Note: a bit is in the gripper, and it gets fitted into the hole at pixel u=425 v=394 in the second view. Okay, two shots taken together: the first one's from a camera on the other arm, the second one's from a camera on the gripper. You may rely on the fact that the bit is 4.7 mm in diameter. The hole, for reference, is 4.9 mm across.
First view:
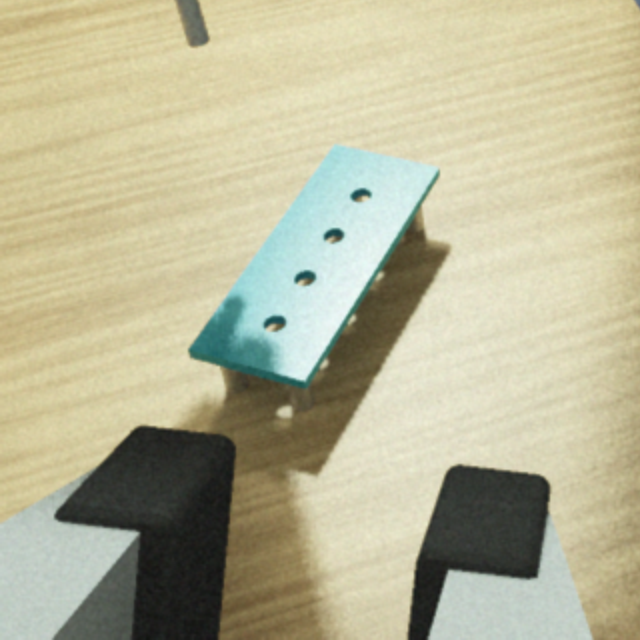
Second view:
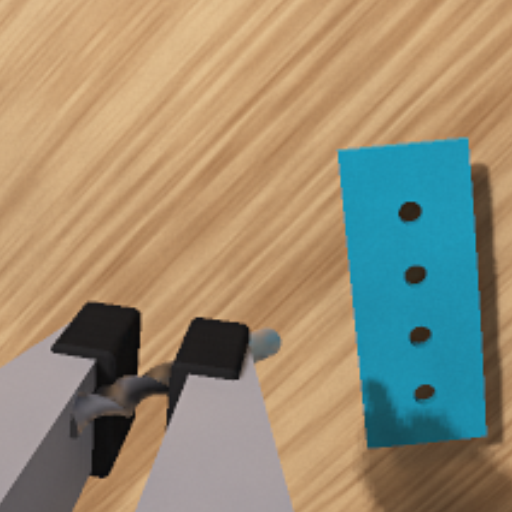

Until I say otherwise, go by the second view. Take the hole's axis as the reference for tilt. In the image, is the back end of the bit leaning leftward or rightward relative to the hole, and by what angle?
Leftward, 15°

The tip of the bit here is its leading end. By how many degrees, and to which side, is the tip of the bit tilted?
15° to the right

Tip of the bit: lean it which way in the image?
Left

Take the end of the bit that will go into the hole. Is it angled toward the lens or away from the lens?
Away from the lens

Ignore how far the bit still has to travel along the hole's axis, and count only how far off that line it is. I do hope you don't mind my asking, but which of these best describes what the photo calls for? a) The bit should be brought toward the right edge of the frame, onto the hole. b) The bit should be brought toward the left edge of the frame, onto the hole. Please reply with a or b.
a

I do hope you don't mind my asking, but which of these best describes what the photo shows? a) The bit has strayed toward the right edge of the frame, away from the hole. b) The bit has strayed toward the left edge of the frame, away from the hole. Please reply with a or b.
b

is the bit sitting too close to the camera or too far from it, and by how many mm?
too close to the camera, 31.2 mm

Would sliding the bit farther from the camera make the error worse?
No
